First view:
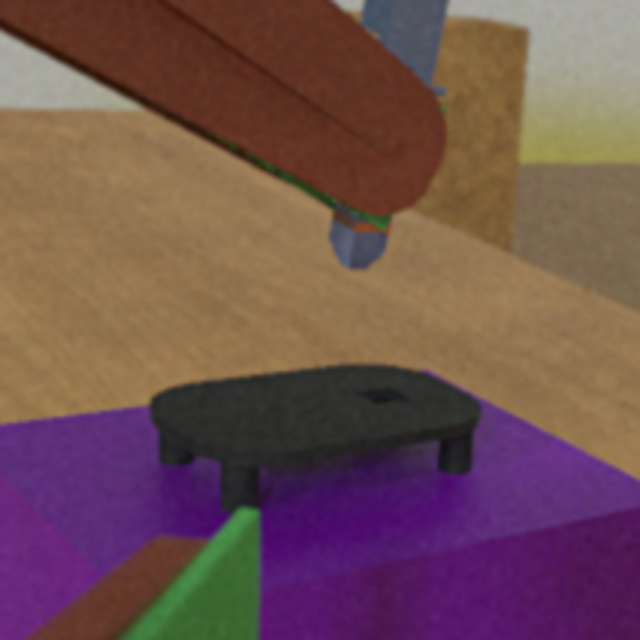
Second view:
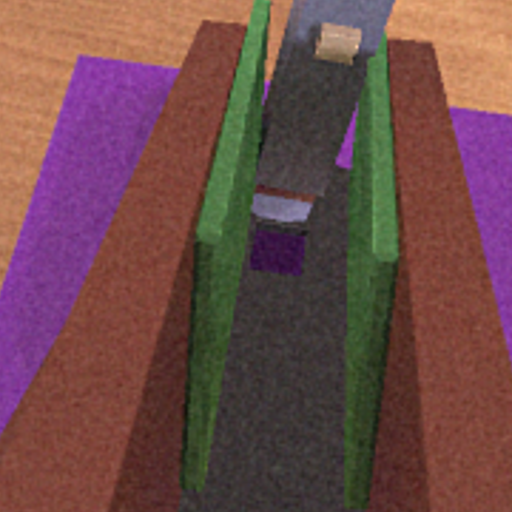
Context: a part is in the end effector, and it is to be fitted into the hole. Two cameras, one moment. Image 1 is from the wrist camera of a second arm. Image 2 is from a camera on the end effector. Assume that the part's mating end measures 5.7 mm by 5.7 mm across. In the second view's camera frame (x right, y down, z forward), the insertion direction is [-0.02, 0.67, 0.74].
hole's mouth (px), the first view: [382, 394]
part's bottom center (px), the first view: [352, 266]
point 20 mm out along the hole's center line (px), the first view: [389, 260]
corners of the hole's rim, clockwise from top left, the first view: [353, 391], [388, 386], [411, 398], [375, 403]
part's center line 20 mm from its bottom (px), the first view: [381, 125]
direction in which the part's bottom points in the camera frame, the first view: [-0.25, 0.88, 0.40]
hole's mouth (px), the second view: [278, 248]
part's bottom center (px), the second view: [274, 208]
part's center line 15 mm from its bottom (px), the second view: [303, 116]
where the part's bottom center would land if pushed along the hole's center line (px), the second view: [269, 295]
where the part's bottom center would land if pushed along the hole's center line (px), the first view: [346, 399]
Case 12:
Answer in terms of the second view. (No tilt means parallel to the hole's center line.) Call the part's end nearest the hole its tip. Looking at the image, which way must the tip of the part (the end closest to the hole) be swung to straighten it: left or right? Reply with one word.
right
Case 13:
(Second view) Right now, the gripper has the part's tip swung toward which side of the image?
Left
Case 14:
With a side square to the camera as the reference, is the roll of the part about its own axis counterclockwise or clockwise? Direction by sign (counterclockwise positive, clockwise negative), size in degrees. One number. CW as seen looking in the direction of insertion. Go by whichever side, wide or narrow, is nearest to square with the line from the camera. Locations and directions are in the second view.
+9.8
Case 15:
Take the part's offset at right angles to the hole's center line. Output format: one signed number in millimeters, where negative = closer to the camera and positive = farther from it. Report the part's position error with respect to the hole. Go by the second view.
-6.0
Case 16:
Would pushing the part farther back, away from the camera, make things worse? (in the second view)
No
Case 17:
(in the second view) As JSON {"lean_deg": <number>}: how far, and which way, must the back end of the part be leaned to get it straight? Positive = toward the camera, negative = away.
{"lean_deg": 4.4}
